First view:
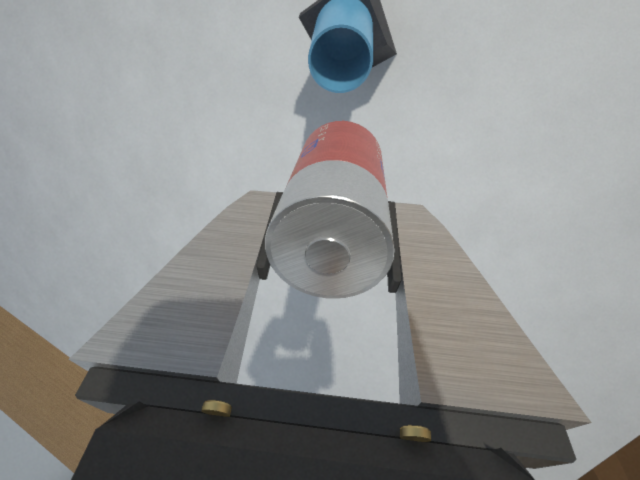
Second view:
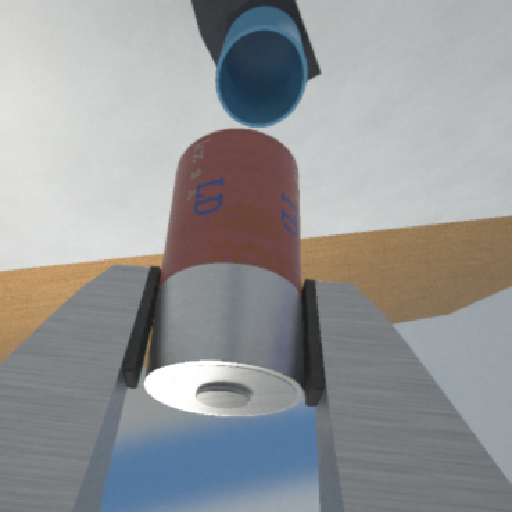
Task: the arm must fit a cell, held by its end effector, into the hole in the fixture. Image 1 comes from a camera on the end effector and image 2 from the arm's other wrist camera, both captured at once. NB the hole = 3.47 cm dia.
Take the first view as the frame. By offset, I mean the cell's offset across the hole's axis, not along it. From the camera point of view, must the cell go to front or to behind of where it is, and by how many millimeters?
To behind, 1.5 mm
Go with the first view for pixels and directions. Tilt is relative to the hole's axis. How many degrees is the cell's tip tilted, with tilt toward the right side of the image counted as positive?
1.9°
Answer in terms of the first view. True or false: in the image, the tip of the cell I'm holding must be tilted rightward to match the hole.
False
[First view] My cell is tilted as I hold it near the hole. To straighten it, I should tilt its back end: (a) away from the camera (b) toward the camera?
a
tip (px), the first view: (340, 161)
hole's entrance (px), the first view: (340, 61)
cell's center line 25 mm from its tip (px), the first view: (337, 189)
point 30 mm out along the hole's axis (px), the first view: (336, 88)
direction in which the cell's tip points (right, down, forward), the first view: [0.13, -0.59, 0.80]
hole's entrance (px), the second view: (260, 80)
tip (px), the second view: (236, 180)
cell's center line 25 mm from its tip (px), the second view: (231, 254)
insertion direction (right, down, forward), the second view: [0.11, -0.70, 0.70]
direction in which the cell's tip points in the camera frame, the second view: [0.08, -0.89, 0.45]
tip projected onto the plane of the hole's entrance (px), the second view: (247, 83)
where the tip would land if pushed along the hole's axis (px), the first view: (349, 59)
